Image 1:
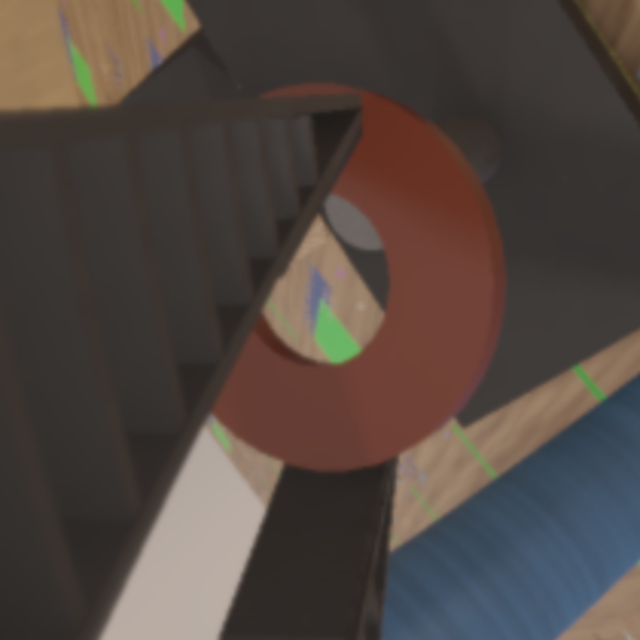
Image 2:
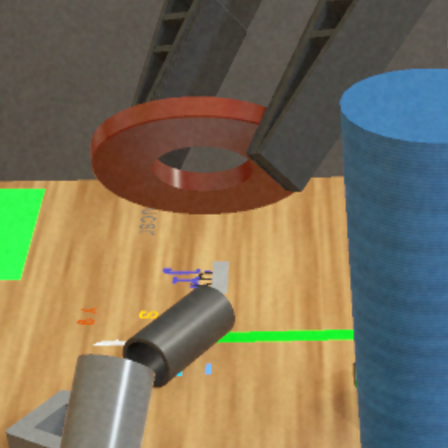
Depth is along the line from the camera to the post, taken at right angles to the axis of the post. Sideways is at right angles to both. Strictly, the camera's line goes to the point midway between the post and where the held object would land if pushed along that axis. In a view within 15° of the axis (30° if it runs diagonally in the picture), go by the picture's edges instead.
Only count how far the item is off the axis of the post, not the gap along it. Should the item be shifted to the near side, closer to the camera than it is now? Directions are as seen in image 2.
Yes
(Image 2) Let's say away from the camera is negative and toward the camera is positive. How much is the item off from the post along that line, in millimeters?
-8.0 mm
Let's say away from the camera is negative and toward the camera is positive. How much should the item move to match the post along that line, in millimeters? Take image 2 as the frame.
+8.0 mm
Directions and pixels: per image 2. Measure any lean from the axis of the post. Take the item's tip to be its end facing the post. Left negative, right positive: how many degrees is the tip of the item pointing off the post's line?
11°
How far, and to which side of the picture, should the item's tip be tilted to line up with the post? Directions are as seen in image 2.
11° to the left
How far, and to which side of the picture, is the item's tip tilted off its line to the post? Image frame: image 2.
11° to the right
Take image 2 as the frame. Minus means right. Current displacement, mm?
-9.4 mm
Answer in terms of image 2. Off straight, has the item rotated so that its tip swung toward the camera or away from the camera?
Toward the camera
